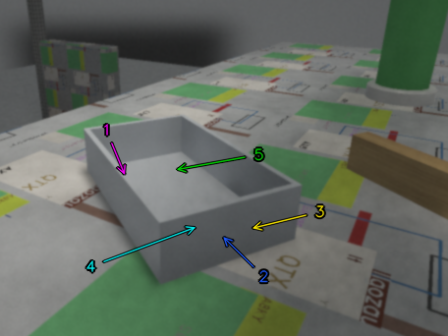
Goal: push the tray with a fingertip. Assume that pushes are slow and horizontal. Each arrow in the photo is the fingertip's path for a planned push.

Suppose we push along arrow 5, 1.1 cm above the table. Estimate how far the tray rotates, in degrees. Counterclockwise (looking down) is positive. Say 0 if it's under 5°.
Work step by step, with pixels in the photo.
The push goes from (244, 157) to (177, 169).
In the photo, it goes mostly left.
The center of mass is at (175, 183).
The push's line passes above the center of mass.
Pushing left, above the center of mass, turns it counterclockwise.
Answer: 19
